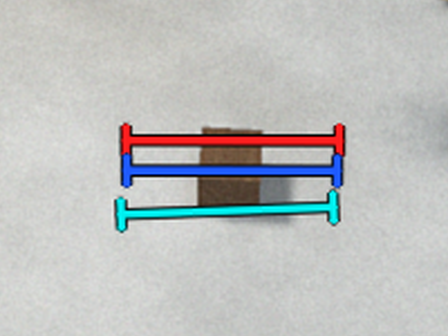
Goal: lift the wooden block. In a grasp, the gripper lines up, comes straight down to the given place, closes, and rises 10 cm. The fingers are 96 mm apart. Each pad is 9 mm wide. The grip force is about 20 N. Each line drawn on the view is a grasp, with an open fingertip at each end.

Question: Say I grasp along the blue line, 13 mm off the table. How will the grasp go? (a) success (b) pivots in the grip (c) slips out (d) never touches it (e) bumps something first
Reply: a
